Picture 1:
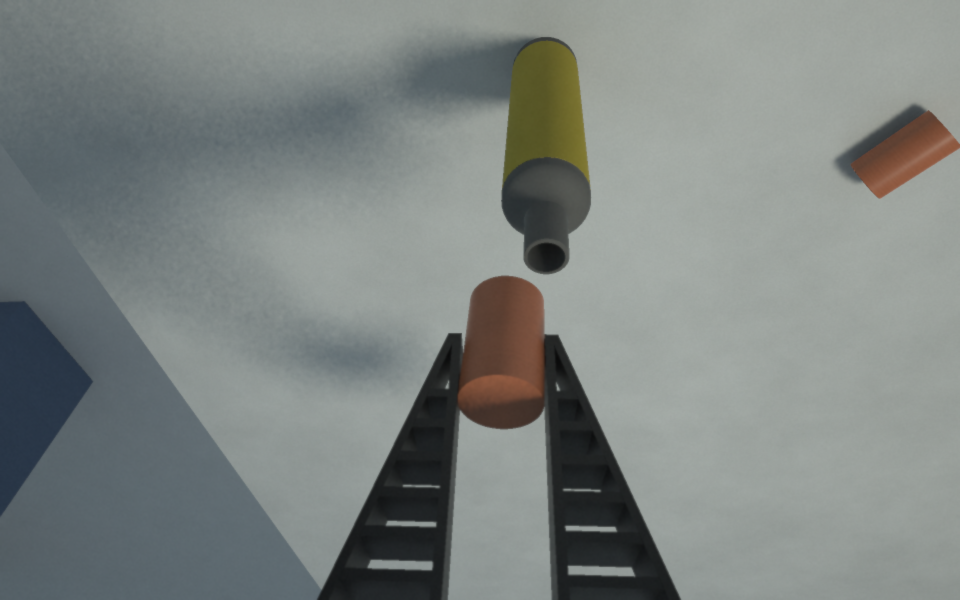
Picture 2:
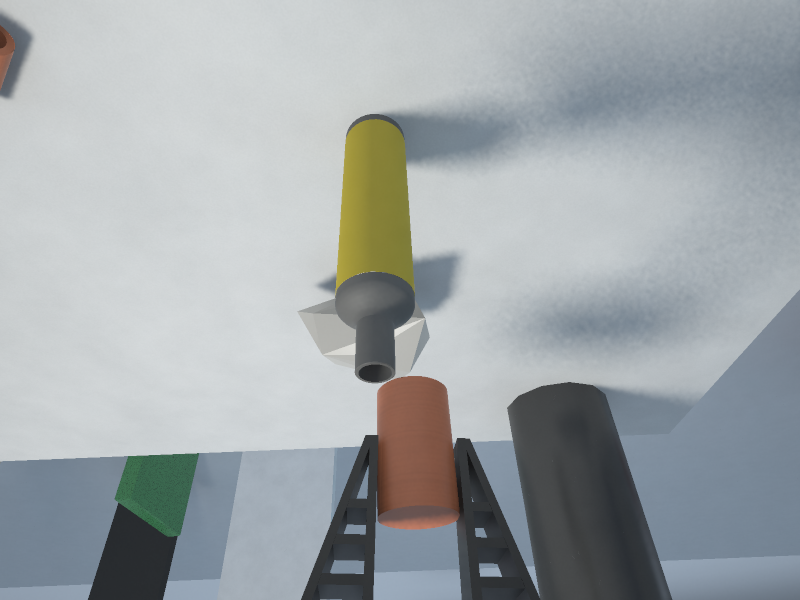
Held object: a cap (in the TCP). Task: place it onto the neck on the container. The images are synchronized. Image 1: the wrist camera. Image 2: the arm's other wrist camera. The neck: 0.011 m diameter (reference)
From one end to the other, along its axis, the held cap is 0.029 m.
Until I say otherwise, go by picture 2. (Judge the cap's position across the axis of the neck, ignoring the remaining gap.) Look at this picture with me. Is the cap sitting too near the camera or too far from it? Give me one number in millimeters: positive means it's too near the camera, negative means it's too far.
+5.8 mm
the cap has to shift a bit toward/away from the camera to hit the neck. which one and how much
away, 5.8 mm
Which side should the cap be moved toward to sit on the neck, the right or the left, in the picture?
left
